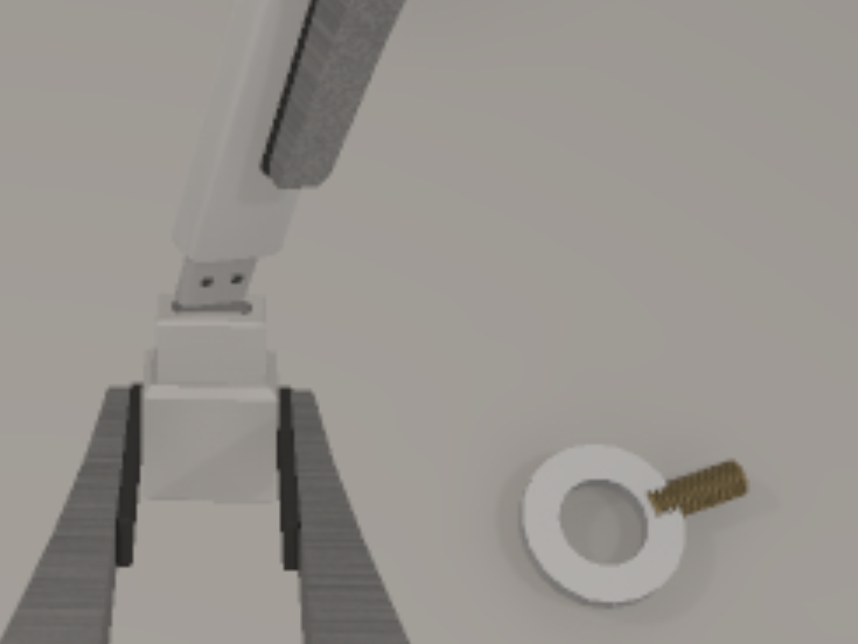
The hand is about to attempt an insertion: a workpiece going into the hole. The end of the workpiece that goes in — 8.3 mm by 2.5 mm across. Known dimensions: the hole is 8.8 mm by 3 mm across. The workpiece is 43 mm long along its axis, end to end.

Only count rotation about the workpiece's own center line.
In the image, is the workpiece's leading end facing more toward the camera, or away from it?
Away
